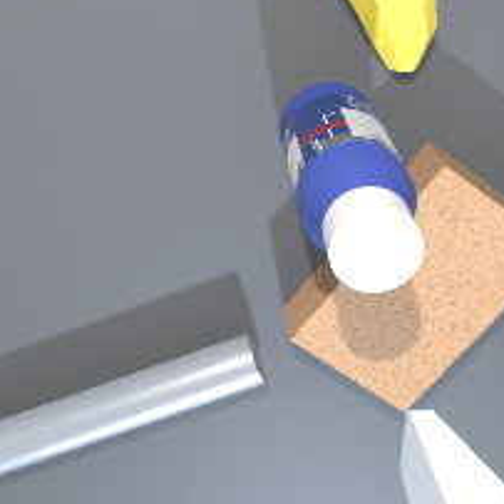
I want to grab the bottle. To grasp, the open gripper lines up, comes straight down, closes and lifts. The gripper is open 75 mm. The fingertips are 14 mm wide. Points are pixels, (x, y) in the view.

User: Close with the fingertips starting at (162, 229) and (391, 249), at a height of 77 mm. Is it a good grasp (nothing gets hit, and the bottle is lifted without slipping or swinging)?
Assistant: No
